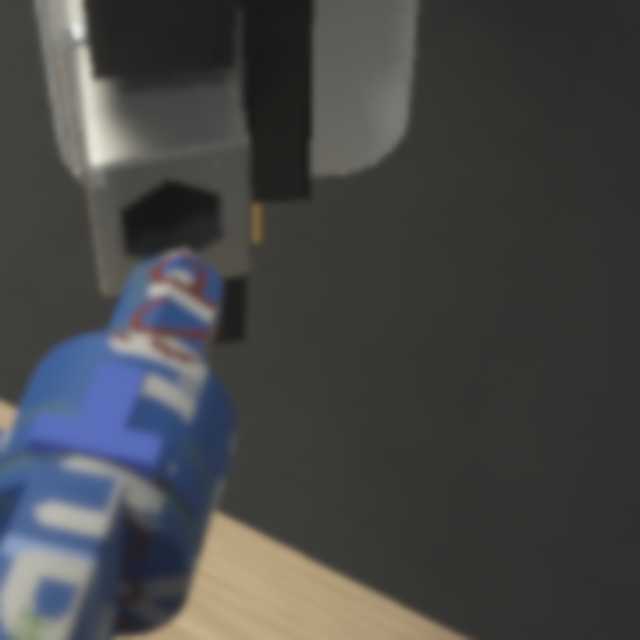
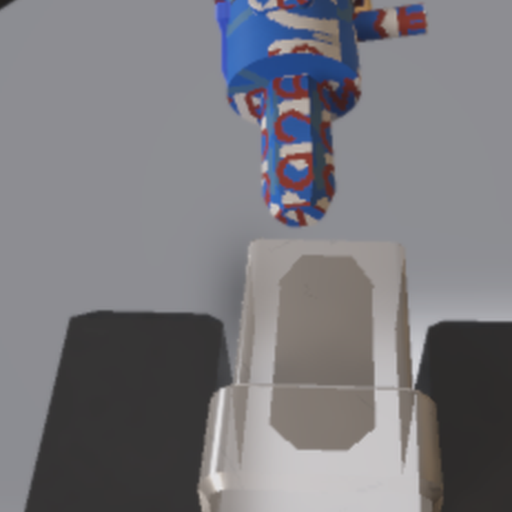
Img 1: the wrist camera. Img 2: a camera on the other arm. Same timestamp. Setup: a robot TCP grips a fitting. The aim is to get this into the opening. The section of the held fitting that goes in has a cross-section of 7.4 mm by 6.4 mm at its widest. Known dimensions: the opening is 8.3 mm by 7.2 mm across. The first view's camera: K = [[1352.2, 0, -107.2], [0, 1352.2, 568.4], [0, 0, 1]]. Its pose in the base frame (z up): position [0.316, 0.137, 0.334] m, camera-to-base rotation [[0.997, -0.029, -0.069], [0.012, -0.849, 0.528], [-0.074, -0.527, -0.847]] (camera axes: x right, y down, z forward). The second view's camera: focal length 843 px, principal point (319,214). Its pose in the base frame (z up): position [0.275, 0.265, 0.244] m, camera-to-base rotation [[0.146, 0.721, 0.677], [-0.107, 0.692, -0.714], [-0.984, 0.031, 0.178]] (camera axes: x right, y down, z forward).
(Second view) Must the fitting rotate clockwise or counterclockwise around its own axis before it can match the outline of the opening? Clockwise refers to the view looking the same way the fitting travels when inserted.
counterclockwise

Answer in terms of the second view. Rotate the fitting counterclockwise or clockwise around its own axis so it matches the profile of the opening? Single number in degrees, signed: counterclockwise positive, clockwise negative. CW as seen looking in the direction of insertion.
9

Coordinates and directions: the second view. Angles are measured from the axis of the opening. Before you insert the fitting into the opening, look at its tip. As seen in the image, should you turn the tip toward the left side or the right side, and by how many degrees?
The left side, 5 degrees

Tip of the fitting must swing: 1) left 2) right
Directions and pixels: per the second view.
1

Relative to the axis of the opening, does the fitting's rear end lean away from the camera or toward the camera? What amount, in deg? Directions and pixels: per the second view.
19 degrees toward

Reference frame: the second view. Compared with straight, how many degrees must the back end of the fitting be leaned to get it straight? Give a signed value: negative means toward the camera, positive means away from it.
+19°

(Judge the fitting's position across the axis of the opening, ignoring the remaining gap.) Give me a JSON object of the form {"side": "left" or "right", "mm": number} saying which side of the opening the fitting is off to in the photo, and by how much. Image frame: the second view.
{"side": "left", "mm": 2.7}

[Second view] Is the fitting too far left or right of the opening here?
left
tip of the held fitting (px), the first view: (183,276)
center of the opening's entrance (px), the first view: (172,225)
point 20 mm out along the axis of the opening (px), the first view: (202,415)
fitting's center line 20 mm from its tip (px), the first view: (110,473)
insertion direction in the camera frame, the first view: [0.02, -0.80, 0.60]
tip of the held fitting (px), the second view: (300,216)
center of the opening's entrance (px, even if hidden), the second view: (326,284)
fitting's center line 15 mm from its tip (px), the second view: (294,92)
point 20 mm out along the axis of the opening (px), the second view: (329,146)
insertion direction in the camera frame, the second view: [-0.03, 0.69, -0.73]
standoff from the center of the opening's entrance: 8.9 mm
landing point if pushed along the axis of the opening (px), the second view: (296,284)
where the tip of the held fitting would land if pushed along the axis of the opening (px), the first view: (170,197)

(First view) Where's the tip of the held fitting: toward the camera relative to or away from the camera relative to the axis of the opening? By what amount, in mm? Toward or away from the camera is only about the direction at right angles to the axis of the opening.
2.7 mm toward

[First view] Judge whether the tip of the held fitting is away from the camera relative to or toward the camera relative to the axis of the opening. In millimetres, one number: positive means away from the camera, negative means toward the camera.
-2.7
